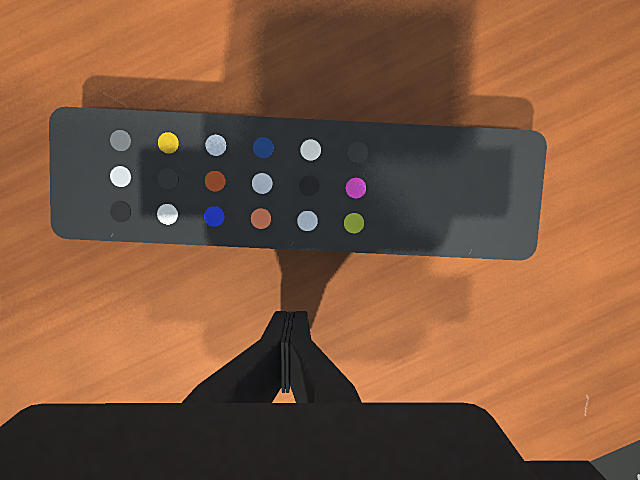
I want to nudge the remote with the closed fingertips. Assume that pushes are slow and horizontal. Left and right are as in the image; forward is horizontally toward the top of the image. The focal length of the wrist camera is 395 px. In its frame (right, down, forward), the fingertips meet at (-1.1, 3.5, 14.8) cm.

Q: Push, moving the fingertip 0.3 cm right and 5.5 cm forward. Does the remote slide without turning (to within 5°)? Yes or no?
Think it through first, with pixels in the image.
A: The push goes from (291, 332) to (298, 184).
In the image, it goes mostly up.
The center of mass is at (298, 186).
The push's line passes through the center of mass.
Pushing up, through the center of mass, slides it with almost no turn.
Answer: Yes

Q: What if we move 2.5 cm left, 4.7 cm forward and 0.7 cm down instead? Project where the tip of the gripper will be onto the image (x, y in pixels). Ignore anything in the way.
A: (225, 206)
